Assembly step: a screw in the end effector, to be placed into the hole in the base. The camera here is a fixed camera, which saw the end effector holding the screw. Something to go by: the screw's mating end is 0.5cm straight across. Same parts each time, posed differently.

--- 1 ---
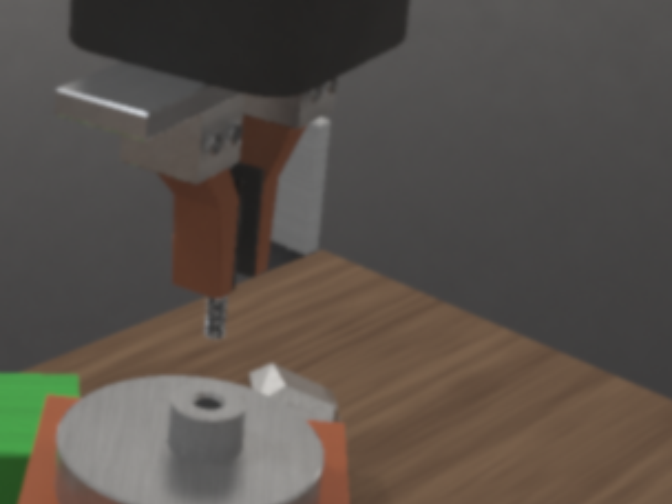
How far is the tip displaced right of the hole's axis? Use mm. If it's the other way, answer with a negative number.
0.3

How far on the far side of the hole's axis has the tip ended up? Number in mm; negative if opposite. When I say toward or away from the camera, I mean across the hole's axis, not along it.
0.1

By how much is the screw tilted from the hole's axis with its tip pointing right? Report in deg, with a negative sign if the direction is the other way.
0
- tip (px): (214, 335)
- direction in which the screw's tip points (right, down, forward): [-0.03, 0.93, 0.36]

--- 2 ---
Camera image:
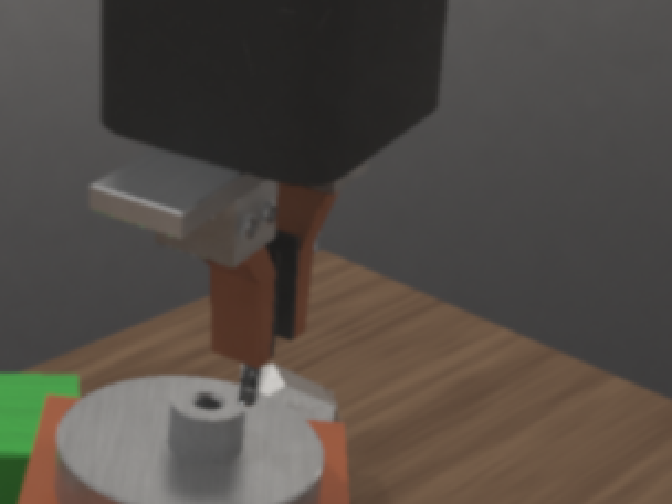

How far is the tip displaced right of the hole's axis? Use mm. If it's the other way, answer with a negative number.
9.0

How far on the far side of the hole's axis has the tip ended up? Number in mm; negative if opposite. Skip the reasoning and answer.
-4.6

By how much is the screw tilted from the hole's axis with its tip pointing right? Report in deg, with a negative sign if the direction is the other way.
-4
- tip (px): (246, 402)
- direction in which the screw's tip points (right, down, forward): [-0.12, 0.96, 0.26]

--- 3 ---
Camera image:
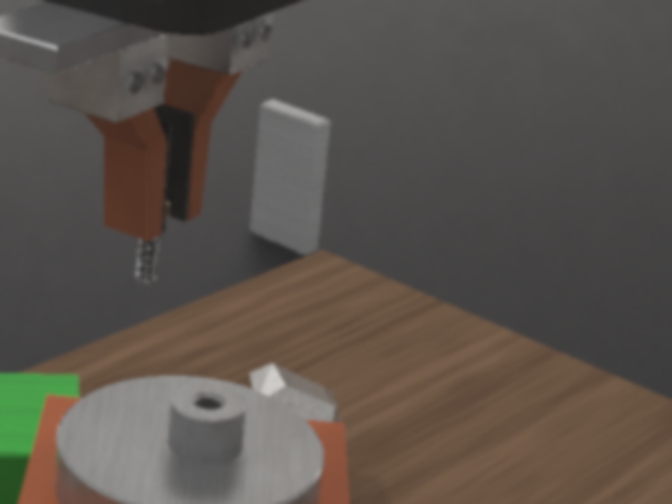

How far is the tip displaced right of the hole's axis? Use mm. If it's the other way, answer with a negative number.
-17.3

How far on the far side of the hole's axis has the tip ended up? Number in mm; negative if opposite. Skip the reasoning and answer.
9.1

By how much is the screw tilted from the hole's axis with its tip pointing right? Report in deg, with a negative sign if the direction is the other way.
-3
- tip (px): (145, 277)
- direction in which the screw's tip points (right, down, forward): [-0.08, 0.92, 0.38]

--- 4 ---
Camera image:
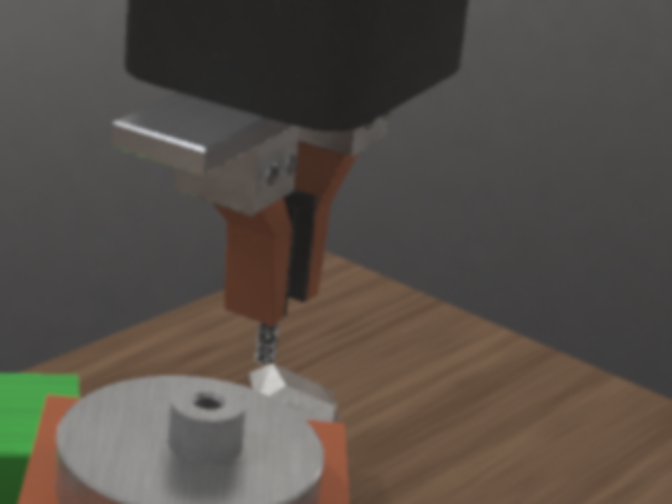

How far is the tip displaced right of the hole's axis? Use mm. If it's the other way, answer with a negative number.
12.8

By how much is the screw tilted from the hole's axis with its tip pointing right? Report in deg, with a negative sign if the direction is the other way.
0
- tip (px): (265, 360)
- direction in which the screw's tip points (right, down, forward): [-0.03, 0.94, 0.33]

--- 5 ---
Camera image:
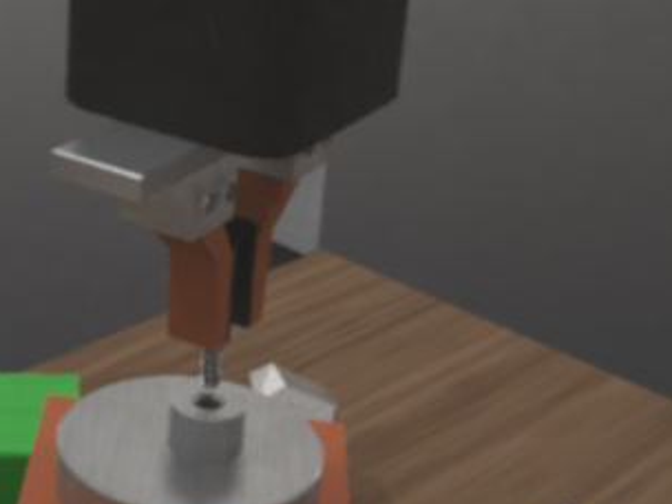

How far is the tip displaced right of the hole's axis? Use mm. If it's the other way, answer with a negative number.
0.0

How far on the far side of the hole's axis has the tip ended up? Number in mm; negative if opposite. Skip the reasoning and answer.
0.0

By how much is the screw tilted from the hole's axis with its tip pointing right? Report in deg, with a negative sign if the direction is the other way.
0
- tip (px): (209, 384)
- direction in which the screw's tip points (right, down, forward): [-0.03, 0.93, 0.36]

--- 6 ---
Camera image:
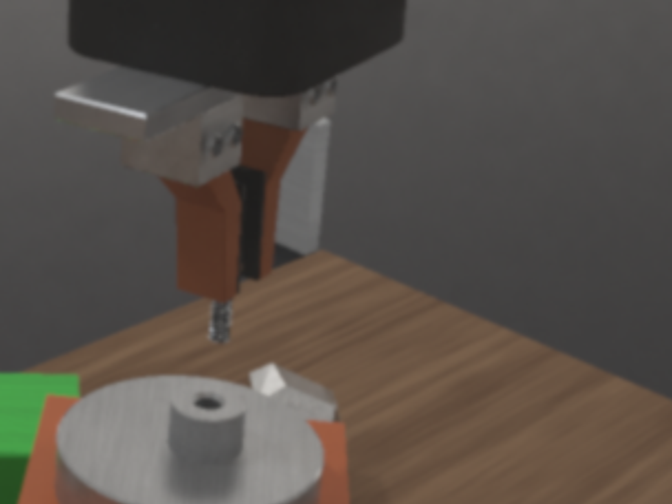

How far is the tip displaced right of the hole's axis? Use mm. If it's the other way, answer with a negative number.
1.4

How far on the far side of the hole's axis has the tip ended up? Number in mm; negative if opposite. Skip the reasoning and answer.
0.4

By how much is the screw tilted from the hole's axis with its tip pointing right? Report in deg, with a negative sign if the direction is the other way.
0
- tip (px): (219, 339)
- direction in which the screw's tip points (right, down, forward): [-0.03, 0.93, 0.36]

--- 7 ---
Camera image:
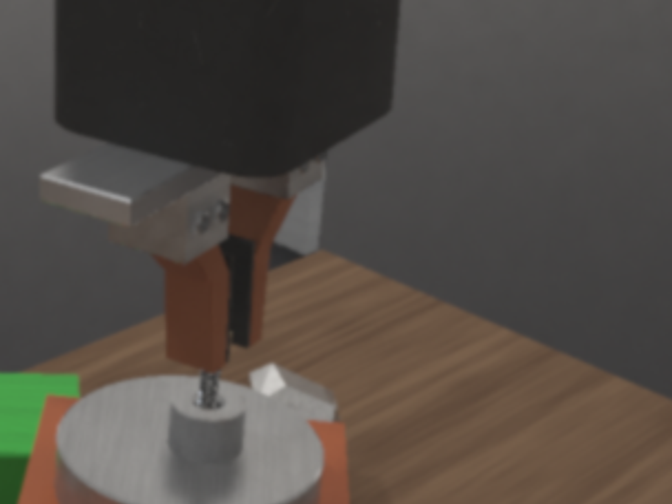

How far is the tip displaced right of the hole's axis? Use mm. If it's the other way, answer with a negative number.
-0.4

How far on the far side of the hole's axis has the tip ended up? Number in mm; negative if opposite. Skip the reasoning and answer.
-7.0

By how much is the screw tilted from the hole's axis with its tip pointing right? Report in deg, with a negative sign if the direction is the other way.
-2
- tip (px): (206, 405)
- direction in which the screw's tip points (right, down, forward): [-0.07, 0.93, 0.37]

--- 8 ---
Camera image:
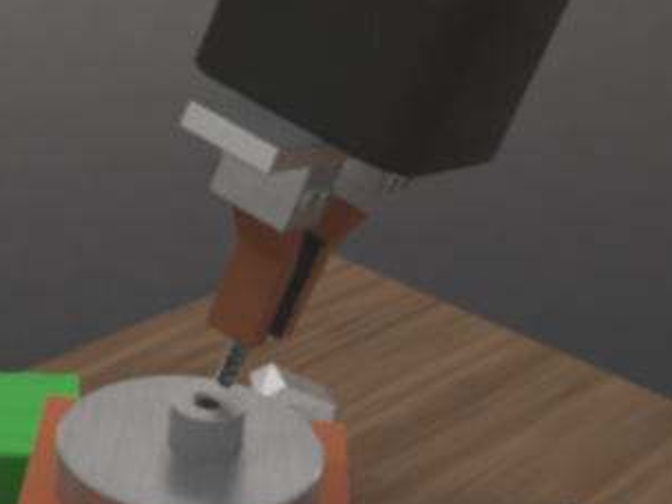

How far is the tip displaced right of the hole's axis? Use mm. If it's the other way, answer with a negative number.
3.3

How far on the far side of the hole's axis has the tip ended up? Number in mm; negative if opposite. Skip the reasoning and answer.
3.8

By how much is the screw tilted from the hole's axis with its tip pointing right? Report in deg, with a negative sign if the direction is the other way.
-18
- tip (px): (223, 383)
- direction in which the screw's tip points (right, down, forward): [-0.34, 0.89, 0.31]
